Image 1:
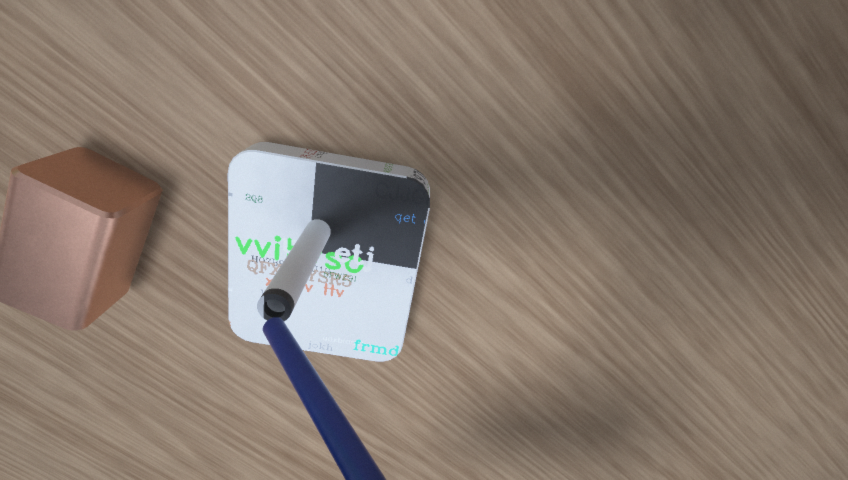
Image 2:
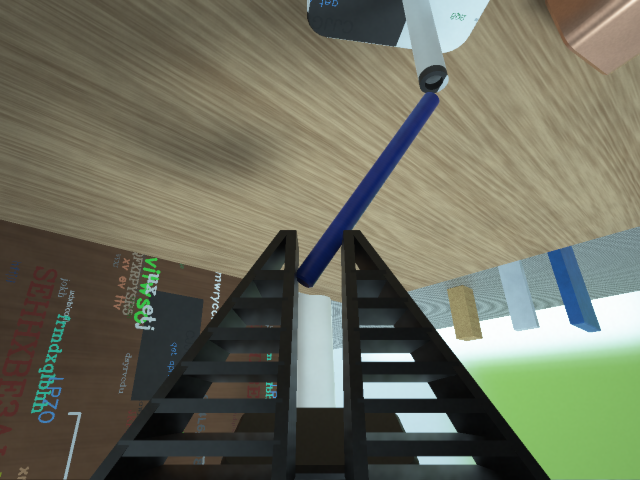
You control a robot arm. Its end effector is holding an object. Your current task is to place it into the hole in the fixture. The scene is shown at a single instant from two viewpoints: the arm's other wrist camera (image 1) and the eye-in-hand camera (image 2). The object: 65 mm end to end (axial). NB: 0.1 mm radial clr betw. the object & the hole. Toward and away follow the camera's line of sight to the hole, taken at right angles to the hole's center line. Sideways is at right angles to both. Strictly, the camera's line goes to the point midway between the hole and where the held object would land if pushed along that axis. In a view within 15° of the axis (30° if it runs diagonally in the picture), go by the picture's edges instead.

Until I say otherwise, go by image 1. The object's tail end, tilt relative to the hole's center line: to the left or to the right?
Right
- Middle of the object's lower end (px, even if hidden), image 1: [273, 325]
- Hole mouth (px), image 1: [274, 308]
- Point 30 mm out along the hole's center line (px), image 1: [219, 404]
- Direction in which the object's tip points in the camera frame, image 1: [-0.54, -0.36, 0.76]
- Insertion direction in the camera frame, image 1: [0.03, -0.42, 0.91]
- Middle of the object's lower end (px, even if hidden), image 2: [431, 98]
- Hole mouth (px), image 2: [433, 82]
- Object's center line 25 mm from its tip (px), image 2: [389, 158]
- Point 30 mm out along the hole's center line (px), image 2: [453, 167]
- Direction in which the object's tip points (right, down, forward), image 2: [0.54, -0.75, 0.37]
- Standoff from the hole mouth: 6.4 mm
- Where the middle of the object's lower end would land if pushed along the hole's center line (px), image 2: [428, 82]
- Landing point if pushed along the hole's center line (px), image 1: [281, 309]
